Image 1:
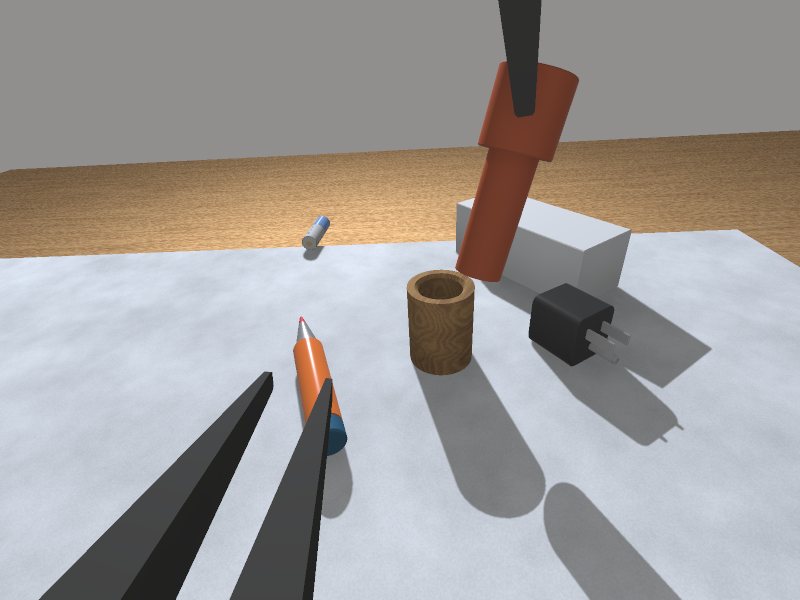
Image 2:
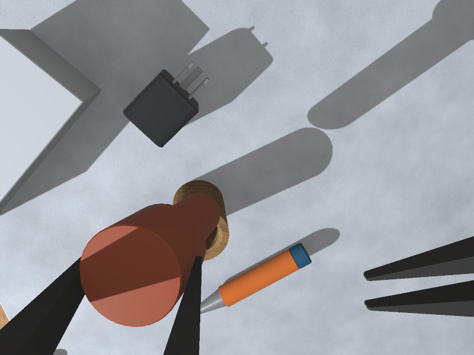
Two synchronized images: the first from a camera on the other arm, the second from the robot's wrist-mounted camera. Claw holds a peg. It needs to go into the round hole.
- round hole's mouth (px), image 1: (440, 285)
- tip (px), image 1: (477, 273)
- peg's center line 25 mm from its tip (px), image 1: (491, 227)
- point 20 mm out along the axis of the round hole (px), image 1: (440, 252)
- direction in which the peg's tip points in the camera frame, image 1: [-0.22, 0.91, 0.34]
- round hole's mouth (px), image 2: (199, 235)
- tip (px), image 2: (199, 213)
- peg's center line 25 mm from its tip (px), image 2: (187, 224)
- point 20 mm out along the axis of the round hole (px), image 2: (199, 253)
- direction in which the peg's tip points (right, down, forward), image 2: [0.14, -0.14, 0.98]
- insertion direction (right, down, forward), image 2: [-0.11, -0.36, 0.93]
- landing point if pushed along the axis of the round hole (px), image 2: (199, 206)
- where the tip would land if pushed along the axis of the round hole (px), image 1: (476, 288)

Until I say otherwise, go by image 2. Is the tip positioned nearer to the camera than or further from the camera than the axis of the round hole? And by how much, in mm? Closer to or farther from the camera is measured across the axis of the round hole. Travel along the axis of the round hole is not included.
nearer, 19.7 mm

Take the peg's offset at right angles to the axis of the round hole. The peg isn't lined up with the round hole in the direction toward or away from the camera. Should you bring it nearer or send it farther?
Farther

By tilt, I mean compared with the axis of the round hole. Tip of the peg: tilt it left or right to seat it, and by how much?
Left by 14°

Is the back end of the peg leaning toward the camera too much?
Yes

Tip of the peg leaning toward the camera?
No
